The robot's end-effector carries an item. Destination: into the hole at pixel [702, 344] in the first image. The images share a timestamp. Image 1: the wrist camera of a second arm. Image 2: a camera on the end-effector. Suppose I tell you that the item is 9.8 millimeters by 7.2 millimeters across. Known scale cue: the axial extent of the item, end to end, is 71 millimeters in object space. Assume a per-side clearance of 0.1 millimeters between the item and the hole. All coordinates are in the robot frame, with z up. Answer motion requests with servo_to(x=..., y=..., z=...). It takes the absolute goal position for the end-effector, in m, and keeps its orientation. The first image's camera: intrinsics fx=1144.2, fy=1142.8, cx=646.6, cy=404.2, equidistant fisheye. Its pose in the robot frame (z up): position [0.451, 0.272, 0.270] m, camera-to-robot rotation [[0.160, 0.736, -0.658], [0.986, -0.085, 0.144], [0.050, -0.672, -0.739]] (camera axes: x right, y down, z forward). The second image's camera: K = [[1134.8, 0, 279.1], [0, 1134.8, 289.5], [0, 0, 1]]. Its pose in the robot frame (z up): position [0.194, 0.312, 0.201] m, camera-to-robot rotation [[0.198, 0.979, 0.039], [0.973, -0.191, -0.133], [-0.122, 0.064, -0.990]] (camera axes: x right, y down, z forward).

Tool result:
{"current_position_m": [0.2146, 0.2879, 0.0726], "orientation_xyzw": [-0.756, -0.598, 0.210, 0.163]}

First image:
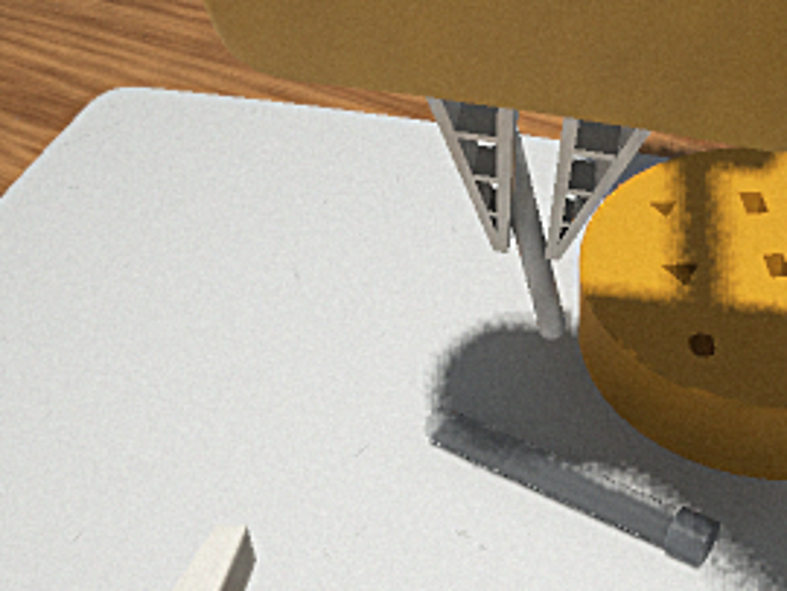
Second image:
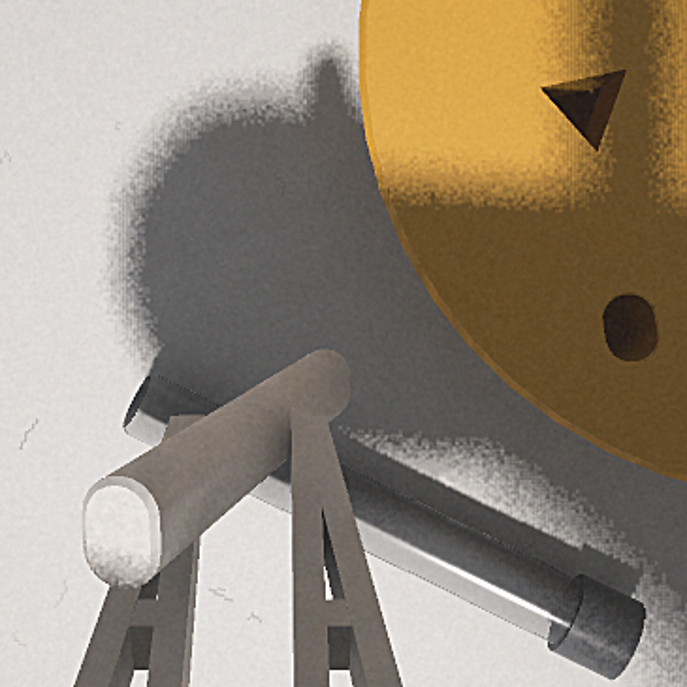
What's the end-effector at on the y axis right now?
0.2879 m
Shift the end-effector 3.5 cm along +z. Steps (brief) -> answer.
Now at [0.2146, 0.2879, 0.0726]
Move by [0.0000, 0.0000, 0.0350]
x: 0.2146 + 0.0000 = 0.2146
y: 0.2879 + 0.0000 = 0.2879
z: 0.0726 + 0.0350 = 0.1076
=> servo_to(x=0.2146, y=0.2879, z=0.1076)
